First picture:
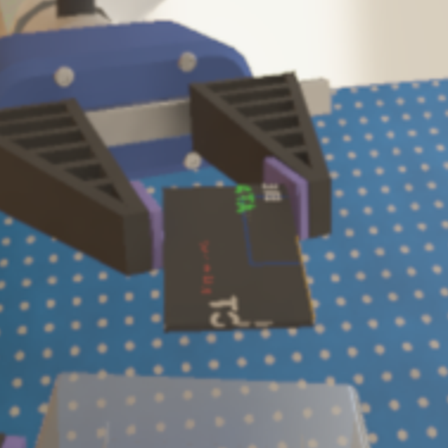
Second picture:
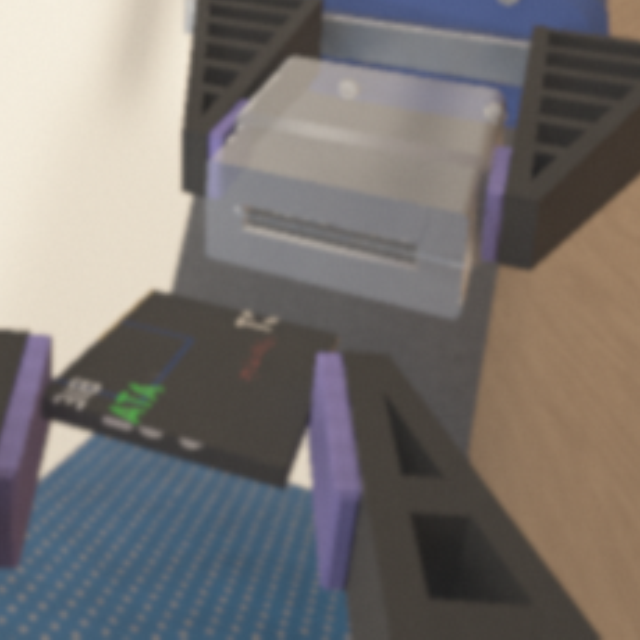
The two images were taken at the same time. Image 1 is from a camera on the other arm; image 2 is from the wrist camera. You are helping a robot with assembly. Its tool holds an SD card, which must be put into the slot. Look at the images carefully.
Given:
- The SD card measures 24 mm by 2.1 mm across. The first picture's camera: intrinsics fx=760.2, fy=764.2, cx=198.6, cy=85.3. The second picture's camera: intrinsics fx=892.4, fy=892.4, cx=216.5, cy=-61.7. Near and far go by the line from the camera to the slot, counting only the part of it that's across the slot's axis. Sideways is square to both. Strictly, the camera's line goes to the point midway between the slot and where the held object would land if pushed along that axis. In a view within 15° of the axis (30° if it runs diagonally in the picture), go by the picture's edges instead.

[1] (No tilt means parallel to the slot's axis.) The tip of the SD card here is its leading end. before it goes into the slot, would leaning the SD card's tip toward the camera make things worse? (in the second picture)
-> no
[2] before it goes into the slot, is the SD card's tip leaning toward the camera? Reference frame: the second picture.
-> no
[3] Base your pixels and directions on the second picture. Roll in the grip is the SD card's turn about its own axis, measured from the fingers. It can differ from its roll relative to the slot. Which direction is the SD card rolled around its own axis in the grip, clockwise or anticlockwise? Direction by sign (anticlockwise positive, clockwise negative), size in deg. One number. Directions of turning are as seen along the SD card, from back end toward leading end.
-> -4
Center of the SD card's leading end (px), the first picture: [239, 326]
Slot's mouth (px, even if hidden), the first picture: [204, 431]
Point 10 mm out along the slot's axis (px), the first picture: [206, 379]
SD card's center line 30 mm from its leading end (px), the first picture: [225, 196]
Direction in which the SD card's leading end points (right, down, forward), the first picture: [0.05, 0.57, -0.82]
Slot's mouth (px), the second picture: [328, 236]
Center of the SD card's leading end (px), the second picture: [241, 318]
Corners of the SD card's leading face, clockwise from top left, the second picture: [152, 288], [339, 333], [336, 350], [150, 304]
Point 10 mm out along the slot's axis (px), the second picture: [308, 274]
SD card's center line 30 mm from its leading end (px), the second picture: [162, 430]
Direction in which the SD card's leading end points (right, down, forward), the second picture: [0.27, 0.07, 0.96]
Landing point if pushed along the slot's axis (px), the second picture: [295, 228]
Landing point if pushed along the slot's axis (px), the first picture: [242, 432]
